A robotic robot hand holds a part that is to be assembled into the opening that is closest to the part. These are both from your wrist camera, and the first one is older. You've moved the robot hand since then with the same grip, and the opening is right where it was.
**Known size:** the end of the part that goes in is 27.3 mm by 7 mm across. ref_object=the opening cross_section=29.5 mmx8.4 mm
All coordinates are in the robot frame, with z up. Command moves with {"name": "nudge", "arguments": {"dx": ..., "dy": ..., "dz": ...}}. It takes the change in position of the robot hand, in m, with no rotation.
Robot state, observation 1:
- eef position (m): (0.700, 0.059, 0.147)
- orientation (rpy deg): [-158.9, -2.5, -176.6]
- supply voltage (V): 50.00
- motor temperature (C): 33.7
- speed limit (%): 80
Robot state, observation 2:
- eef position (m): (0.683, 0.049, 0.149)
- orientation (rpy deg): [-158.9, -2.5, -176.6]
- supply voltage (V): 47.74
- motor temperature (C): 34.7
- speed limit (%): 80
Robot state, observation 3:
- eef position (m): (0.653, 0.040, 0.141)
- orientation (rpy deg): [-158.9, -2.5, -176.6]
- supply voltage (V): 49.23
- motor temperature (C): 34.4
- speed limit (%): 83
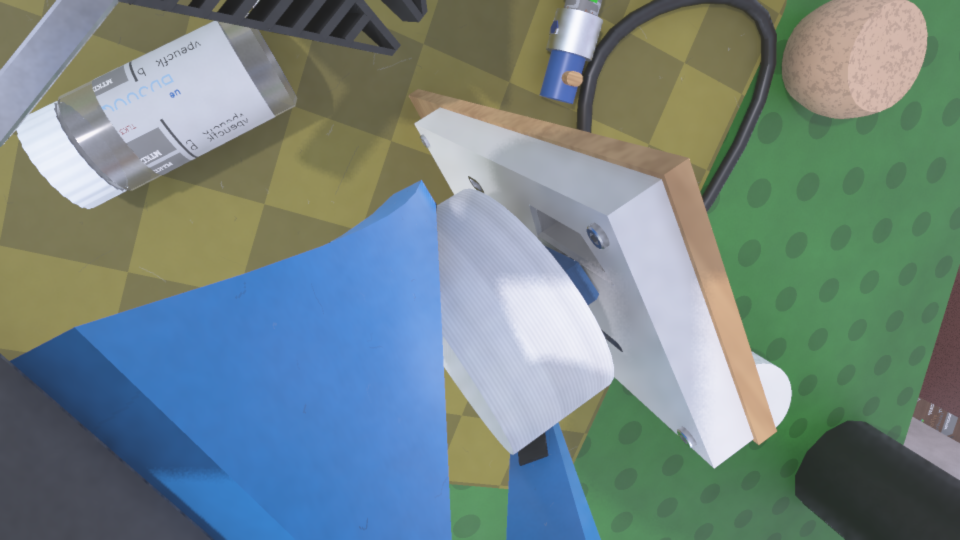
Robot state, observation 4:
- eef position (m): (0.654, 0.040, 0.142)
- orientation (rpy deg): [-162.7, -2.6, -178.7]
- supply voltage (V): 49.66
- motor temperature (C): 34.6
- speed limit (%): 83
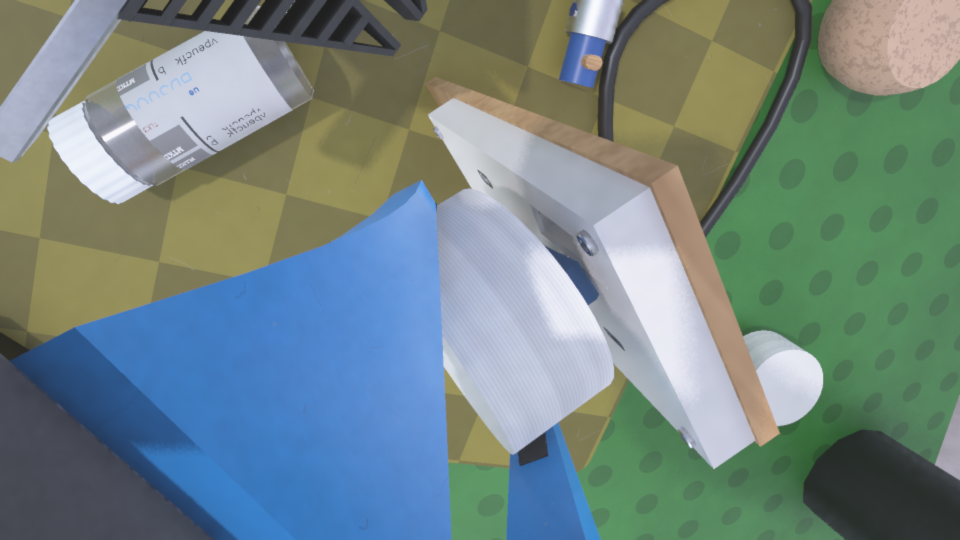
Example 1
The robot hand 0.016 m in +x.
{"name": "nudge", "arguments": {"dx": 0.016, "dy": 0.000, "dz": 0.000}}
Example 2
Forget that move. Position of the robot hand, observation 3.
(0.653, 0.040, 0.141)
